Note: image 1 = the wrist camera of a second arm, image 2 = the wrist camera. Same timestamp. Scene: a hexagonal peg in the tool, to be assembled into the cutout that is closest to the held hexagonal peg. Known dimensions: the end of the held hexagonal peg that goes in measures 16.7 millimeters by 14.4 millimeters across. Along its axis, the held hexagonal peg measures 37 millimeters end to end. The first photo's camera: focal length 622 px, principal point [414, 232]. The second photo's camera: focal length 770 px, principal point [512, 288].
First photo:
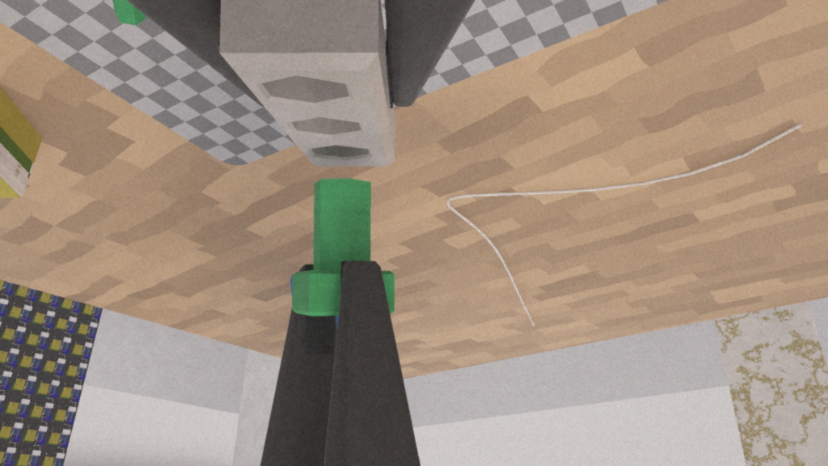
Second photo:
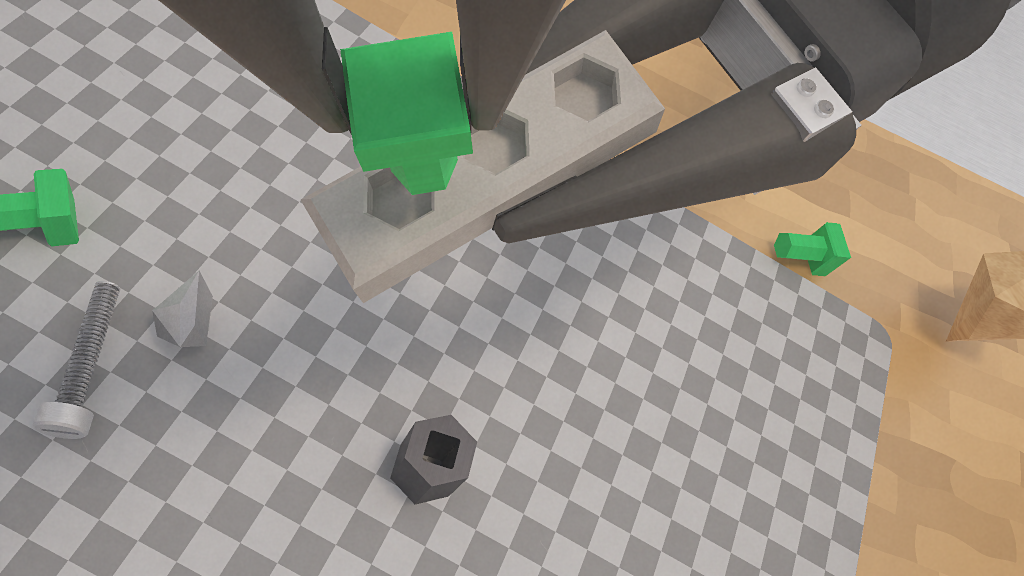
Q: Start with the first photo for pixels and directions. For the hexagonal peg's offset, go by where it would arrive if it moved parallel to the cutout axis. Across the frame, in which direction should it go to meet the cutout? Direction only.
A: left
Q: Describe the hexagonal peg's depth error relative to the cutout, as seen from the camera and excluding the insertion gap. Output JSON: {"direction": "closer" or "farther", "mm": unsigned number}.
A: {"direction": "closer", "mm": 8.2}
